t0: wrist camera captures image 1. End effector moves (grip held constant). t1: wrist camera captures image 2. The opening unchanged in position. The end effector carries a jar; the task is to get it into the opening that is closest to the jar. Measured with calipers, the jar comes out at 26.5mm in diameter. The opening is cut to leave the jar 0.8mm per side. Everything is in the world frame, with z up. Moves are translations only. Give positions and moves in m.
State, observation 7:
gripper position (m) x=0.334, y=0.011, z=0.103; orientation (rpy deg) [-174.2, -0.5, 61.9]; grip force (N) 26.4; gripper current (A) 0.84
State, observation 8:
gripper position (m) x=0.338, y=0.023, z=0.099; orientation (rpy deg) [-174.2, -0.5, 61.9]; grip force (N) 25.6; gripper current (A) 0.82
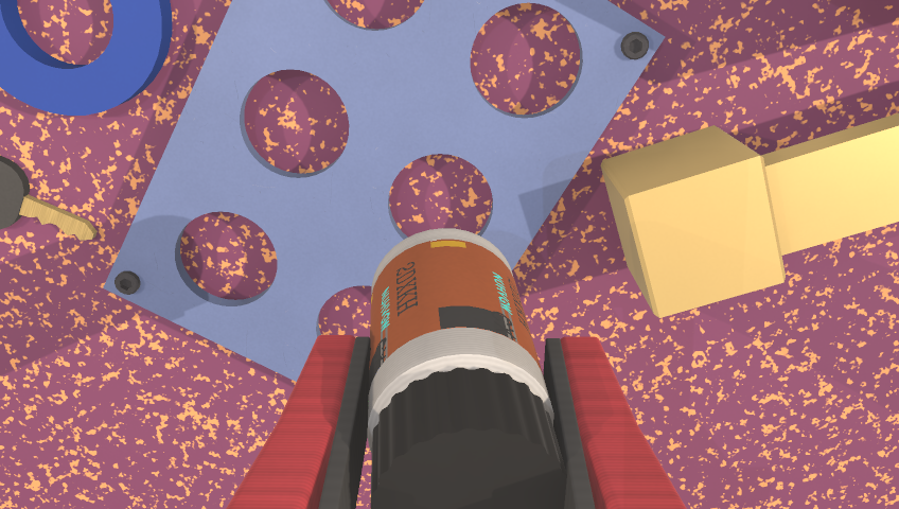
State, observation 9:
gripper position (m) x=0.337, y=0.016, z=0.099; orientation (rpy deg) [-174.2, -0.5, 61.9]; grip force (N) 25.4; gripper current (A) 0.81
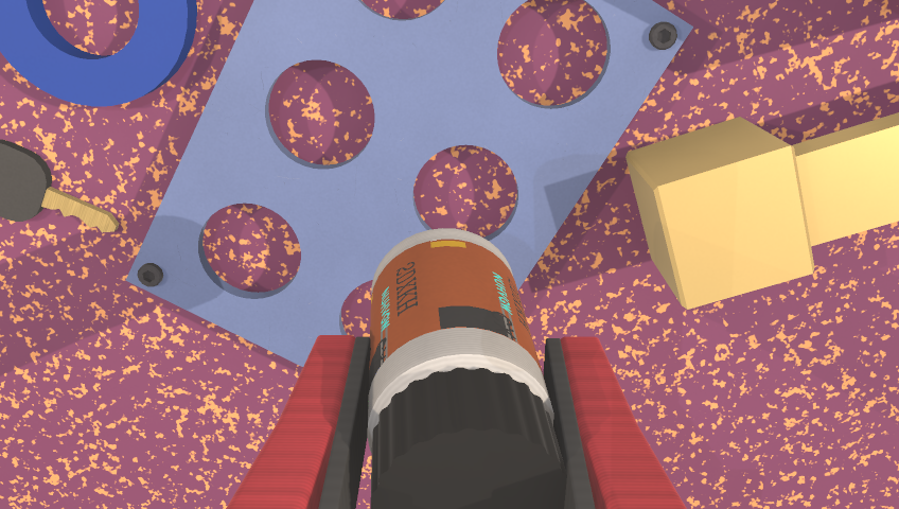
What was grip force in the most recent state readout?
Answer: 25.4 N
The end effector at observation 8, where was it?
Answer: x=0.338, y=0.023, z=0.099
